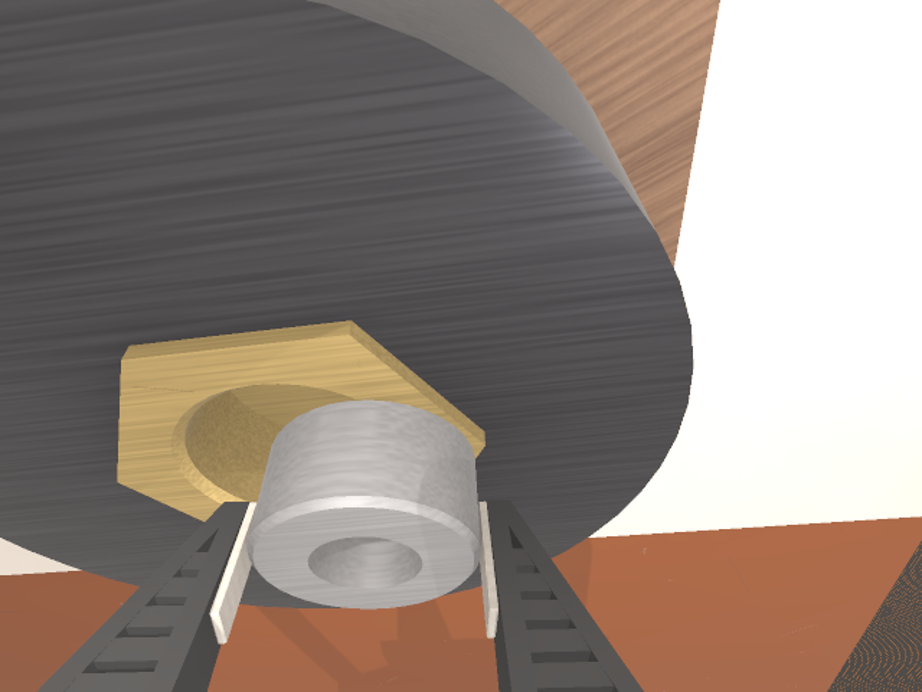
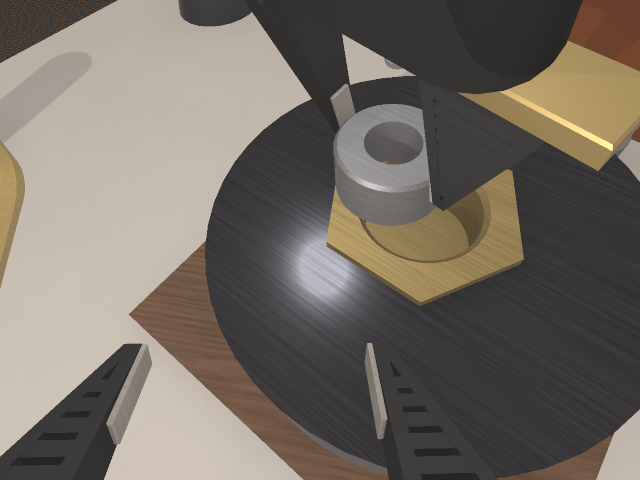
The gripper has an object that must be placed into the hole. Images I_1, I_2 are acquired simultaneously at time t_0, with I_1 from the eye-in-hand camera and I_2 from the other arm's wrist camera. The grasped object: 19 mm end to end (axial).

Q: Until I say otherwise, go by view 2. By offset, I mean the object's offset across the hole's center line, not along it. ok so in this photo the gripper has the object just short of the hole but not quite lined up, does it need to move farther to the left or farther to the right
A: farther to the right
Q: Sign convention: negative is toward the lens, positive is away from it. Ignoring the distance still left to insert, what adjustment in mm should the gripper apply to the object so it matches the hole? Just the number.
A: -6.9
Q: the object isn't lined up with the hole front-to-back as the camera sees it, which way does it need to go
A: forward, toward the camera
